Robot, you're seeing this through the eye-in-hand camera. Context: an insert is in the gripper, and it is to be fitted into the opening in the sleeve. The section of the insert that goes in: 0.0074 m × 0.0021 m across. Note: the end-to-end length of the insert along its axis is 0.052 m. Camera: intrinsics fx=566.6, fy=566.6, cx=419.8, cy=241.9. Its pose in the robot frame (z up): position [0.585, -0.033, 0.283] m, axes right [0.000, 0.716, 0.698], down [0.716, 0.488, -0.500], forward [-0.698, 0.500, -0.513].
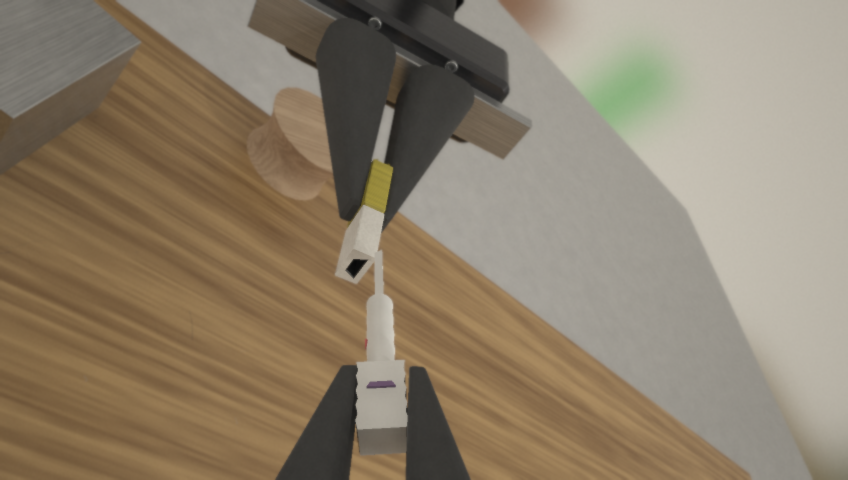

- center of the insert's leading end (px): (378, 259)
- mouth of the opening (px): (355, 267)
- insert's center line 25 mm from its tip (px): (380, 333)
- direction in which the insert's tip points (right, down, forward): [-0.07, -0.67, 0.74]
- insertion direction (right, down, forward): [0.09, -0.72, 0.68]
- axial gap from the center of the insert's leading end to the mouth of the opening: 2.9 mm
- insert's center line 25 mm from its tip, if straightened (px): (364, 338)
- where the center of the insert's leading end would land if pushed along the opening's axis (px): (380, 251)

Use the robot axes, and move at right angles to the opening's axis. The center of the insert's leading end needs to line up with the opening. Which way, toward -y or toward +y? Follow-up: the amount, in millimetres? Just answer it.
-y, 0.3 mm

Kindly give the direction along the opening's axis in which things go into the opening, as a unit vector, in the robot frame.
[-1.00, 0.05, 0.07]

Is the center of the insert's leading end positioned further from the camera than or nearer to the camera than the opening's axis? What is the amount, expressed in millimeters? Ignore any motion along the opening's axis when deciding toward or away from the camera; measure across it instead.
nearer, 8.6 mm

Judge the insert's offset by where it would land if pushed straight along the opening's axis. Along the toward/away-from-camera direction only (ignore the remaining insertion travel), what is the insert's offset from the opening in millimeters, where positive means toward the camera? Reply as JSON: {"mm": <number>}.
{"mm": 8.6}

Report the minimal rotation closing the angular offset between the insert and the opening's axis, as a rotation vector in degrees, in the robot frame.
[0, 9, -3]

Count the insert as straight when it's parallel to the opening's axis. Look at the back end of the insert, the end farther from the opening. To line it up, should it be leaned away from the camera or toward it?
Away

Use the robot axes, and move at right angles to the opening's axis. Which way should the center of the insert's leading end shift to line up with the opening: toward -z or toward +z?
-z

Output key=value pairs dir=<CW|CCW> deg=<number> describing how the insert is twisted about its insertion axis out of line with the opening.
dir=CCW deg=28

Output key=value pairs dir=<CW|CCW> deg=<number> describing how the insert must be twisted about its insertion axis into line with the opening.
dir=CW deg=28

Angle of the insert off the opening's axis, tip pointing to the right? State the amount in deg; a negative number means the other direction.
-8
